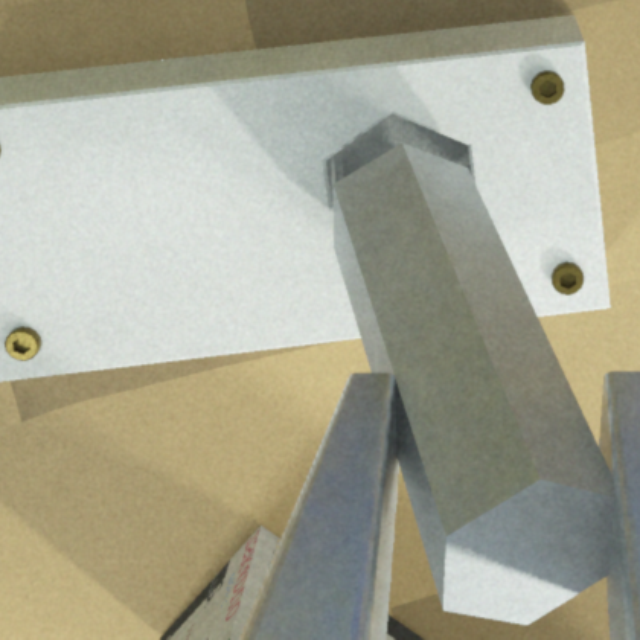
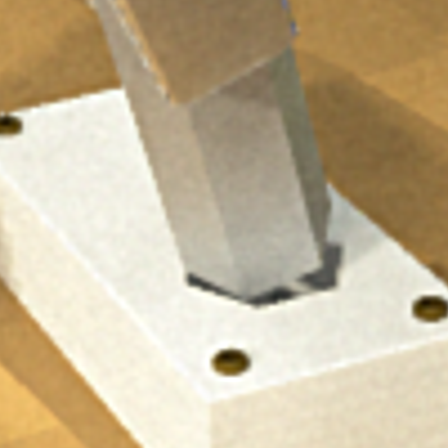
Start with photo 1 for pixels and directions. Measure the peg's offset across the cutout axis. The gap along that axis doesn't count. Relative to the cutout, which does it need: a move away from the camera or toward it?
toward
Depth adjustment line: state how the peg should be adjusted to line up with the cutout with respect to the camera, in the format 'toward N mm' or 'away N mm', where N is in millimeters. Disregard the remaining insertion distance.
toward 0.9 mm
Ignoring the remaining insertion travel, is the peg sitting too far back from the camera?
Yes.
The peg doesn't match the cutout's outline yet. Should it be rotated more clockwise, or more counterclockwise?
It should be rotated more counterclockwise.
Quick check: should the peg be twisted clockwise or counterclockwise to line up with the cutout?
counterclockwise
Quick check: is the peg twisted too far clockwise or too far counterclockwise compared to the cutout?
clockwise
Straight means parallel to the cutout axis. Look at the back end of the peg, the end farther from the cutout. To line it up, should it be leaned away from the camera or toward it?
Toward it
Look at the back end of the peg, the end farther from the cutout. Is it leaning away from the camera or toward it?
Away
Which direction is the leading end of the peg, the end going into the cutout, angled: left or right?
left
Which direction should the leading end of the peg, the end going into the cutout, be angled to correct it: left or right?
right
